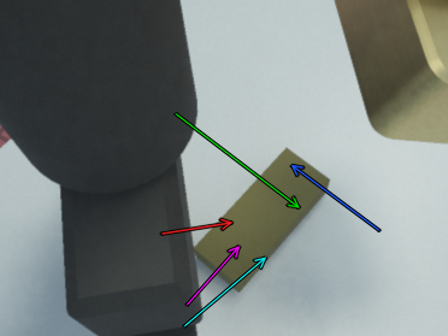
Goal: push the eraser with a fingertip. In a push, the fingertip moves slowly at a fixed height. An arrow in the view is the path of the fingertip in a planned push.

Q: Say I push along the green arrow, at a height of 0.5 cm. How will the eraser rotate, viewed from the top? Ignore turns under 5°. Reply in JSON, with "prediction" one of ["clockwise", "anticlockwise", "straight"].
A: {"prediction": "clockwise"}
